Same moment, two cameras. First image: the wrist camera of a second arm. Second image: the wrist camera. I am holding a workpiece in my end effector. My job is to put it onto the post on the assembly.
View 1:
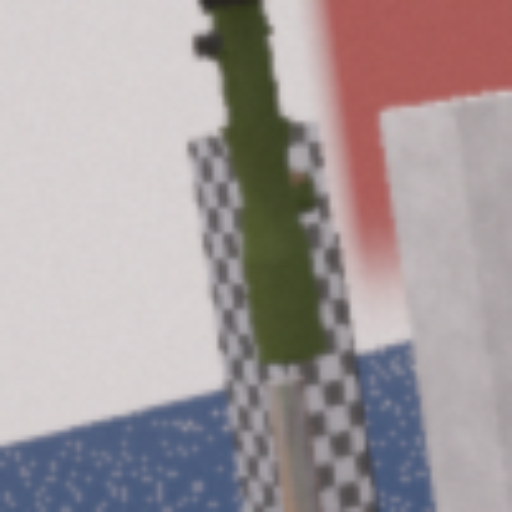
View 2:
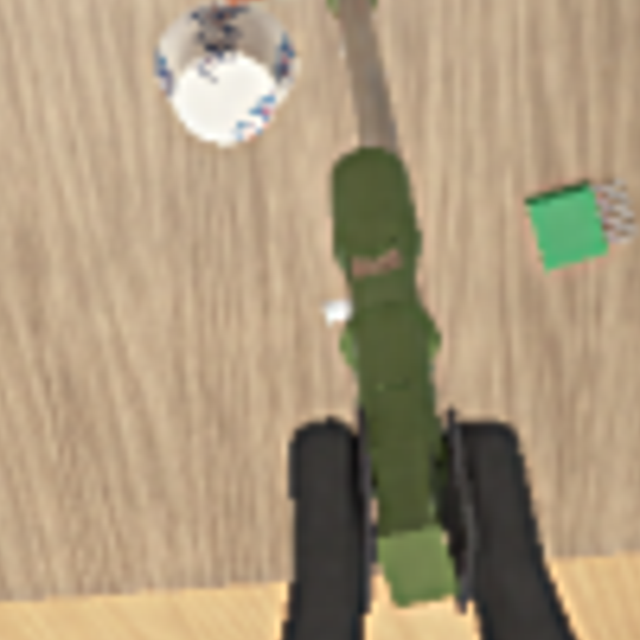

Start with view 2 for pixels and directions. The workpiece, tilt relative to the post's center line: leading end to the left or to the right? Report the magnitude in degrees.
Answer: Right, 0.8°
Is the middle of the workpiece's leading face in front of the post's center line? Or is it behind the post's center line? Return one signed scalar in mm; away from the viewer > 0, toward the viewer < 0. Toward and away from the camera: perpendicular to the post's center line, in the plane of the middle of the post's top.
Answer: -2.5
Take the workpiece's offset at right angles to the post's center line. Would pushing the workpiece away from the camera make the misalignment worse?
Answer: No
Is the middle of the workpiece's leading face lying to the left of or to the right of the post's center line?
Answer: Left
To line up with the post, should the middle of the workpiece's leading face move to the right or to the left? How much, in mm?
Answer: Right, 2.1 mm
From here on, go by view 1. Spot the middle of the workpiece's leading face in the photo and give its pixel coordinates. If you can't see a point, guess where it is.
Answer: [293, 358]
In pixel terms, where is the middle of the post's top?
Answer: [283, 379]
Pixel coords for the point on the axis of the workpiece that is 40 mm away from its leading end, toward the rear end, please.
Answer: [247, 75]
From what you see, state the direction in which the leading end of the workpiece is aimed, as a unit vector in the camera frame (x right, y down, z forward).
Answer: [0.16, 0.98, 0.08]
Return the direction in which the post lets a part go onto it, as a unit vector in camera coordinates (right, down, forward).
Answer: [0.15, 0.98, 0.09]
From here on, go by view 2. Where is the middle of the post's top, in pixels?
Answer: [387, 186]
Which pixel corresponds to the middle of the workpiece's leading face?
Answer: [369, 181]
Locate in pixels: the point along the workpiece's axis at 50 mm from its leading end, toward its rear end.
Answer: [403, 446]
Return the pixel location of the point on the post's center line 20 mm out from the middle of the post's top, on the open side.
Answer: [403, 273]
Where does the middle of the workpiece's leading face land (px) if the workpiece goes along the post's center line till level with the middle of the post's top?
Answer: [367, 171]
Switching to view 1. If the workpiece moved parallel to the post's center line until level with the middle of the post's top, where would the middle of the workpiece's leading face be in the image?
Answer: [295, 374]
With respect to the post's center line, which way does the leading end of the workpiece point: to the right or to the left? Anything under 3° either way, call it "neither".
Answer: neither
